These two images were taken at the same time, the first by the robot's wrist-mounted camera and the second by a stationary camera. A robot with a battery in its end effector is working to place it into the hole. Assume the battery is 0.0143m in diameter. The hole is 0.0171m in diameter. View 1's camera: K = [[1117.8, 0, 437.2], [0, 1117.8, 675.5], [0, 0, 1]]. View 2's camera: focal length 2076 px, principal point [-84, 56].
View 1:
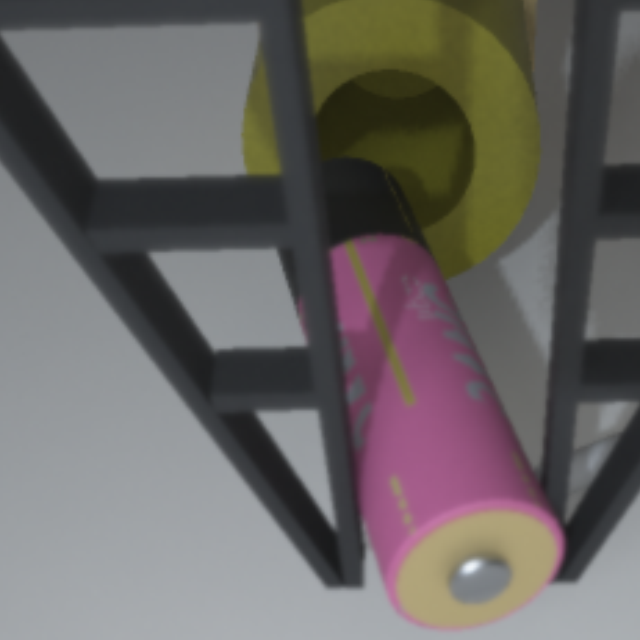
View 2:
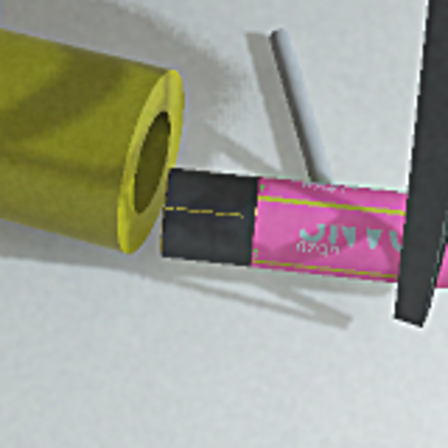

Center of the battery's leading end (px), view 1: [340, 222]
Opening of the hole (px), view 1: [392, 156]
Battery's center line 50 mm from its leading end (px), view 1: [477, 572]
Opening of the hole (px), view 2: [151, 162]
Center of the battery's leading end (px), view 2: [164, 212]
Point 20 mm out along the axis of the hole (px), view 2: [272, 193]
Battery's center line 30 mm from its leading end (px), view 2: [356, 232]
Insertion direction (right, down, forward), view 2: [-0.90, -0.23, 0.37]
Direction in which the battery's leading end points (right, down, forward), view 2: [-0.98, -0.10, 0.17]
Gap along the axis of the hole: 0.004 m
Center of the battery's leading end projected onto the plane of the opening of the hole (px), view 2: [139, 205]
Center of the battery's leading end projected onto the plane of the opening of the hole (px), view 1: [342, 201]

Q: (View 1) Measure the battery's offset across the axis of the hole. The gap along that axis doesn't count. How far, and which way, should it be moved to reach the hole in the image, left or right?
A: 5 mm right

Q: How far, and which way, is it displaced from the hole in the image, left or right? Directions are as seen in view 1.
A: 5 mm left

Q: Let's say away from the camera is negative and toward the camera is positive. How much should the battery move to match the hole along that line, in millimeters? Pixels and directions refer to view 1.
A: +5 mm

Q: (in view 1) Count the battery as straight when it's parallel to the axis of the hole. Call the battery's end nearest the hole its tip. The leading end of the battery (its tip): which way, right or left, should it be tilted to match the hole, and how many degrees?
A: Right, 15°

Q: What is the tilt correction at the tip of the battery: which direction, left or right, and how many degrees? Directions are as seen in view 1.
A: Right, 15°

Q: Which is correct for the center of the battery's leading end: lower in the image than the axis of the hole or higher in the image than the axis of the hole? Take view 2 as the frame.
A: Lower
